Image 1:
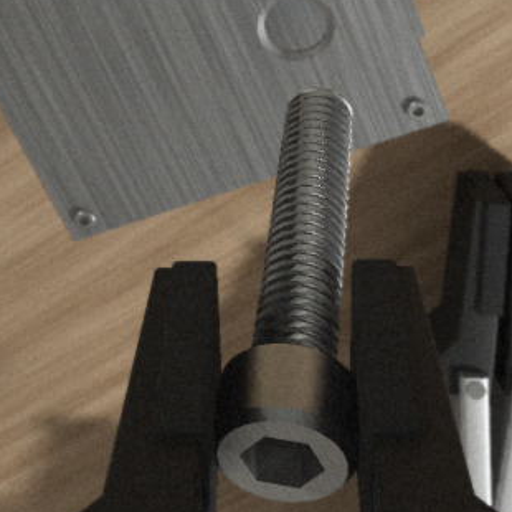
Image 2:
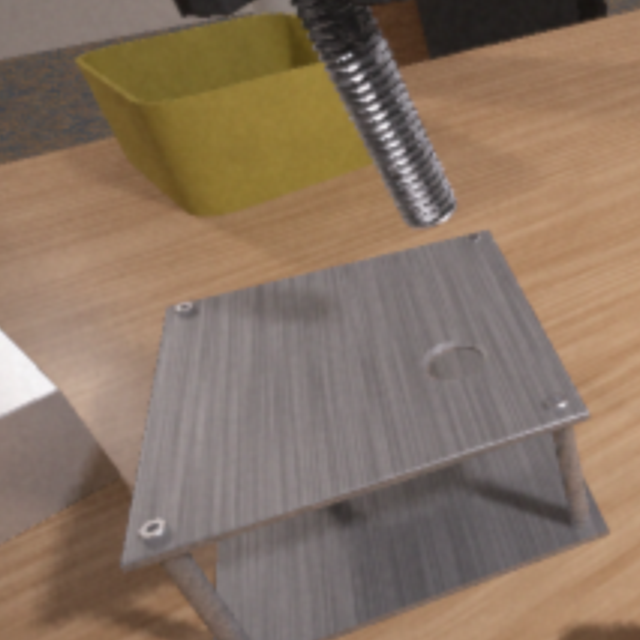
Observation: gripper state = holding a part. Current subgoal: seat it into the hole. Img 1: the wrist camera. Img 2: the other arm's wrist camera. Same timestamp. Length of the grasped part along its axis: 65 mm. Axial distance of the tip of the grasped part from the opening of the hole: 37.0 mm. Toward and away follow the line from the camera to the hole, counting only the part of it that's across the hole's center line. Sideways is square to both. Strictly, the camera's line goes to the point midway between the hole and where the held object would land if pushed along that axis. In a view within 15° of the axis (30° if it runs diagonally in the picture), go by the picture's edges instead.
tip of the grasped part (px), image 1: x=319, y=112
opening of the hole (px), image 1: x=296, y=27
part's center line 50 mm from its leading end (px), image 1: x=293, y=356
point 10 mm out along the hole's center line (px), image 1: x=297, y=50
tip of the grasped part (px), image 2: x=431, y=212
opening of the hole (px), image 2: x=454, y=359
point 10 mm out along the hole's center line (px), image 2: x=443, y=325
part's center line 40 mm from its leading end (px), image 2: x=341, y=25
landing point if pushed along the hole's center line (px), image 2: x=469, y=352
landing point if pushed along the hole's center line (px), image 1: x=312, y=17
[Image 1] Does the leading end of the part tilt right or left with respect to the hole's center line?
right
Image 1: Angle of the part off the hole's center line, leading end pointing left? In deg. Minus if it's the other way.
-6.8
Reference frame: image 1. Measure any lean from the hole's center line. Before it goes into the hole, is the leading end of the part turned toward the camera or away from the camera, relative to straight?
toward
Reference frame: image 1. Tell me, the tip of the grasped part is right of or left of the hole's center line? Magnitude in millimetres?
right, 3.5 mm
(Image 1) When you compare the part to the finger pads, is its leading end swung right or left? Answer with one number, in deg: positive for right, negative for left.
6.4
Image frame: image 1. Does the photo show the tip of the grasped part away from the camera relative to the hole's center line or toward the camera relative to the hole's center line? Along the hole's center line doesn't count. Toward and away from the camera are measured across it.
toward
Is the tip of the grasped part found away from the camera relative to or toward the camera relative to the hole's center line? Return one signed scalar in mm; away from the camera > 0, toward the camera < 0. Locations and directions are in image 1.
-2.1
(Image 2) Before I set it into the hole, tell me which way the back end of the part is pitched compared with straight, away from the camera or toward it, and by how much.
Toward the camera by 6.8°
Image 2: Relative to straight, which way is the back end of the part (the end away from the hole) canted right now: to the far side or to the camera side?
Camera side
